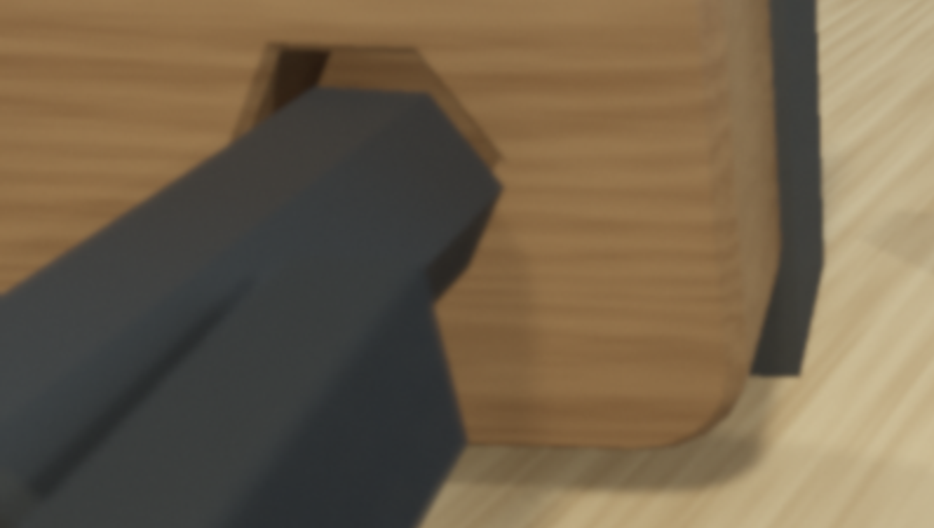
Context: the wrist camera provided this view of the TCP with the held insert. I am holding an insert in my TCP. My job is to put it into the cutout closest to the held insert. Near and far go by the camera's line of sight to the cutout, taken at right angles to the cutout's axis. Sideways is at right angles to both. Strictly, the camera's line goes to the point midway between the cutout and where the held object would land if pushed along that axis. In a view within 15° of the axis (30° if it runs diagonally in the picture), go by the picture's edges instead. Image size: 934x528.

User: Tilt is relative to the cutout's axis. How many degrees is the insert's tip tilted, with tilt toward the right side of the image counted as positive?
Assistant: 4°

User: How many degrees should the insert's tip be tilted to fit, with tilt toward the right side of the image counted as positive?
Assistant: -4°

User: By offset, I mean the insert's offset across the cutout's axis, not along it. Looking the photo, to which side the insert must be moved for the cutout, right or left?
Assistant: Left

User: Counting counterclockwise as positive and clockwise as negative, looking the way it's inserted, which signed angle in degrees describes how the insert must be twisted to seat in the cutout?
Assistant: -2°

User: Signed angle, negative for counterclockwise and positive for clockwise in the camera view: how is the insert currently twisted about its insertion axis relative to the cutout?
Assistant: -2°
